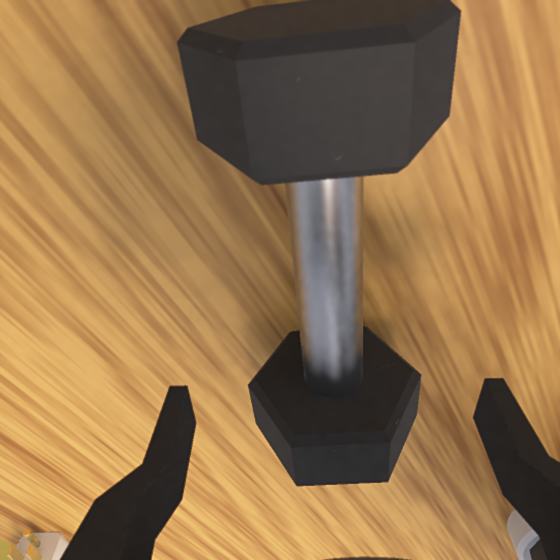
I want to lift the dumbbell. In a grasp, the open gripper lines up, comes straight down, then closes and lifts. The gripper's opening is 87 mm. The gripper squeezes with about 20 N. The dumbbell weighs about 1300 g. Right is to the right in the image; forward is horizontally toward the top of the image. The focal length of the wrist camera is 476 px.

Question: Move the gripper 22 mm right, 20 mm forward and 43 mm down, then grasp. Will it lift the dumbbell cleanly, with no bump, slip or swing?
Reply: Yes

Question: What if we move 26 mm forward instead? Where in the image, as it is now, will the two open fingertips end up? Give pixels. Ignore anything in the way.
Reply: (182, 343) and (502, 335)
